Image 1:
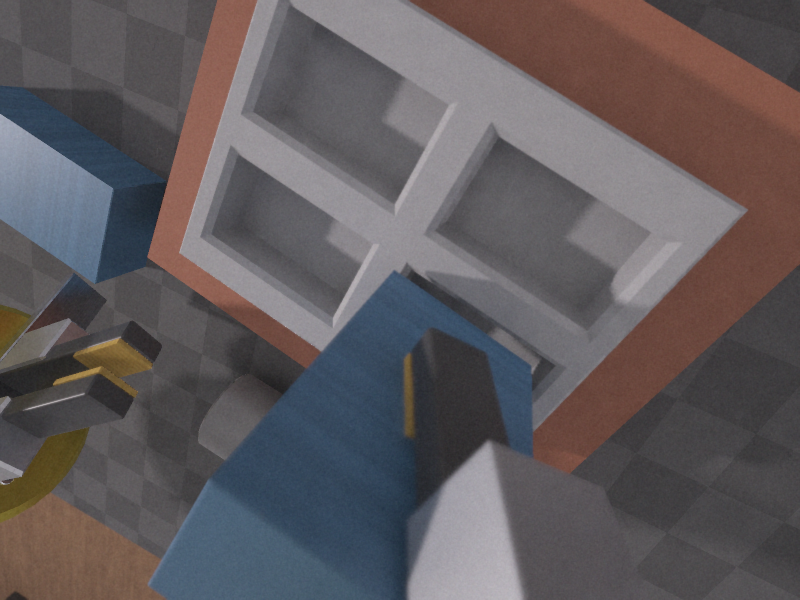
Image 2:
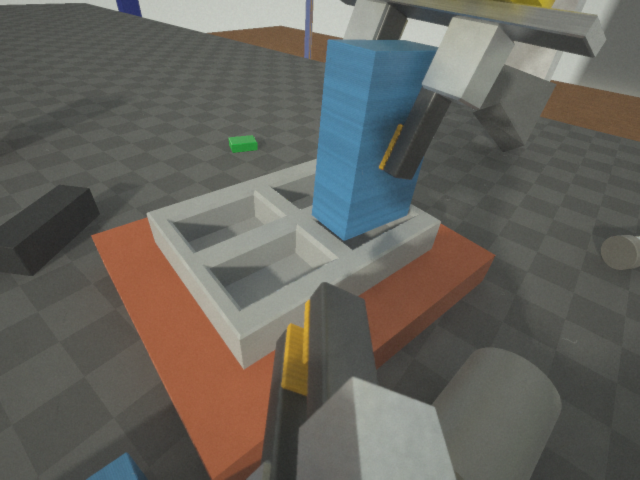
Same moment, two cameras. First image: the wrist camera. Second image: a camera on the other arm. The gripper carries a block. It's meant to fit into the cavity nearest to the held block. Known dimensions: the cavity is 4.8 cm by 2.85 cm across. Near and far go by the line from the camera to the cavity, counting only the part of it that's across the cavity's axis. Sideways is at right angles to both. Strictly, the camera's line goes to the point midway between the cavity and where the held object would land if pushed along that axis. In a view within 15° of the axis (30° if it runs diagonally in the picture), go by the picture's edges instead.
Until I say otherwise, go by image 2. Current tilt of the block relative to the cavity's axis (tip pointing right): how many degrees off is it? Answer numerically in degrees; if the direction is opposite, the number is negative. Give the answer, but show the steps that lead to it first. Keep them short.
Tip at (360, 215)
50 mm back along its center line: (378, 121)
If it were straight, that would be at (375, 123)
The difference has a component of 2.6 px right
At about 2.26 px/mm, that's 2.6 / 2.26 = 1.2 mm
Its tail end leans asin(1.2 / 50) = 1° that way, so its tip points left
Answer: -1
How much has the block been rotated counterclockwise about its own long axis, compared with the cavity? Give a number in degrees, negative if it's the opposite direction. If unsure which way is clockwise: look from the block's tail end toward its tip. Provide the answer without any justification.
-3
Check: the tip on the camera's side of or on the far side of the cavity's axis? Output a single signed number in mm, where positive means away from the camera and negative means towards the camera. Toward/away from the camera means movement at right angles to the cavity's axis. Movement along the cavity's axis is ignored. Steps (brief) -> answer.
Image 2: tip at (360, 215), cavity at (366, 216)
Image 1: tip at (436, 349), cavity at (454, 355)
Let g be the gap along the axis, d the offset away from image 2's camera, and s the offset to the right in image 2
s ≈ -3.2 mm
In image 2 it looks -0.3 mm out along the axis: 0.83 g + 0.56 d + 0.01 s = -0.3
In image 1 it looks -5.2 mm across the axis (right is positive): 0.88 d + 0.47 s = -5.2
Solving: g = 2.5 mm, d = -4.2 mm
Answer: -4.2
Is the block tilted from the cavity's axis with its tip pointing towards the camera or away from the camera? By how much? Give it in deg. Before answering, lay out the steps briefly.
Tip at (360, 215)
50 mm back along its center line: (378, 121)
If it were straight, that would be at (375, 123)
The difference has a component of 2.1 px away from the camera
At about 0.79 px/mm, that's 2.1 / 0.79 = 2.7 mm
Its tail end leans asin(2.7 / 50) = 3° that way, so its tip points towards the camera
Answer: towards, 3 deg
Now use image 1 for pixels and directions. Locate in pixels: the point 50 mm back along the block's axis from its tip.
(388, 473)
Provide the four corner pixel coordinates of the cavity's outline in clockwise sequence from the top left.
(409, 271), (555, 369), (496, 434), (364, 344)
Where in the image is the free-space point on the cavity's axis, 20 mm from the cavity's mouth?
(438, 391)
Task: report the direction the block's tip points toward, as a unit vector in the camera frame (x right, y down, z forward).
[0.25, -0.36, 0.90]
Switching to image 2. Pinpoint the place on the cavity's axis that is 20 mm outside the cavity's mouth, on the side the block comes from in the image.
(371, 184)
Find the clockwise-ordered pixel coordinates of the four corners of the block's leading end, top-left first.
(311, 215), (373, 195), (407, 215), (343, 241)
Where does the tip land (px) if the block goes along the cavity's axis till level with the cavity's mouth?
(359, 219)
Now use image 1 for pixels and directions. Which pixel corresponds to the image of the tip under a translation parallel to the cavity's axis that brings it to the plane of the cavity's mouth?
(438, 346)
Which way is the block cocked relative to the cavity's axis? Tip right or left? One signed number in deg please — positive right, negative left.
-3
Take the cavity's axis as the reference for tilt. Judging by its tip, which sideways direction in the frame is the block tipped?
Left
